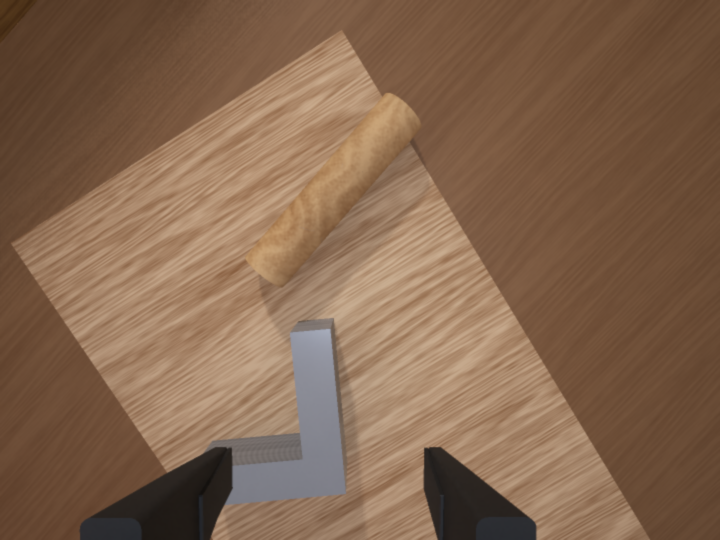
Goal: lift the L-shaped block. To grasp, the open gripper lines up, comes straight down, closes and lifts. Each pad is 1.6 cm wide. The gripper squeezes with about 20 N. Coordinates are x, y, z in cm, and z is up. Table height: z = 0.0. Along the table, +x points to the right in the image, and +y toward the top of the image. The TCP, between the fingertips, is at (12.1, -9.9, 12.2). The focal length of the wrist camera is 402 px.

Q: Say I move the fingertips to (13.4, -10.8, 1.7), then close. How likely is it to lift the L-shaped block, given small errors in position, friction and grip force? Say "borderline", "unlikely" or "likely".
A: unlikely

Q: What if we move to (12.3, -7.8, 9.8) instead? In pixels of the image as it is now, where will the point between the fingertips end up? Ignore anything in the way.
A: (338, 388)

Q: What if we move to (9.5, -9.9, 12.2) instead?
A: (259, 468)
